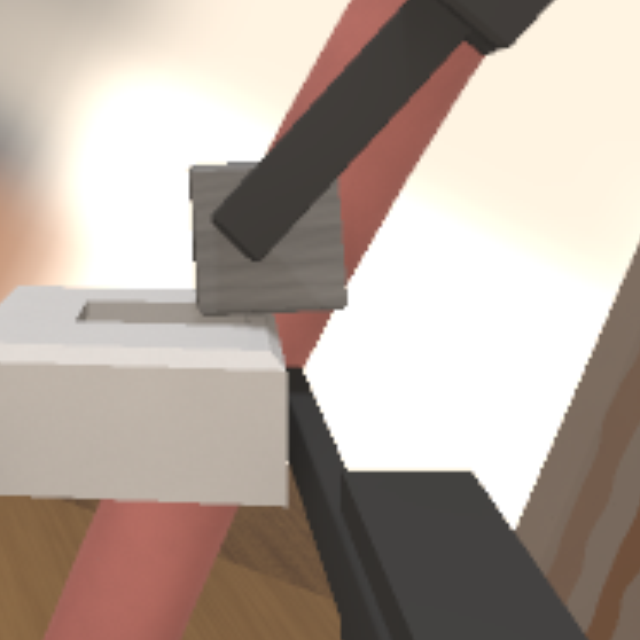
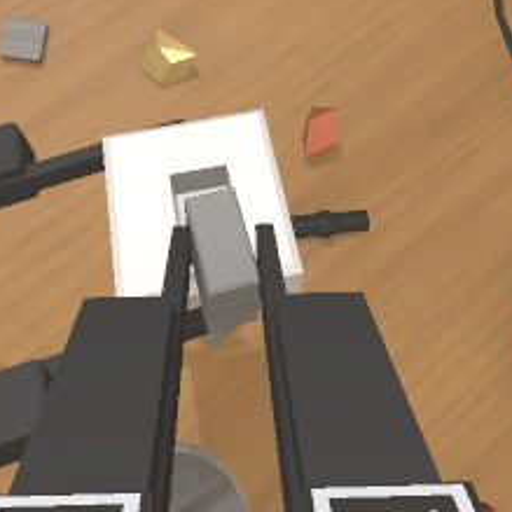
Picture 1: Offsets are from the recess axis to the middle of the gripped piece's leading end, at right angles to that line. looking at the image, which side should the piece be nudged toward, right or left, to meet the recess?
left

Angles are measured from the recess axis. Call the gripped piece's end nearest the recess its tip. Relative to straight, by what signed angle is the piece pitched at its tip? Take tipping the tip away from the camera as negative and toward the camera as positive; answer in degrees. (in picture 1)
+2°

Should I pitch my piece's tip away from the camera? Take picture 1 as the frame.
Yes.

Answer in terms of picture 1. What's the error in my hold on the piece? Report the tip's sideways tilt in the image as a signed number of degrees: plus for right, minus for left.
4°

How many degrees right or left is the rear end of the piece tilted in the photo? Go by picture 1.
4° left.
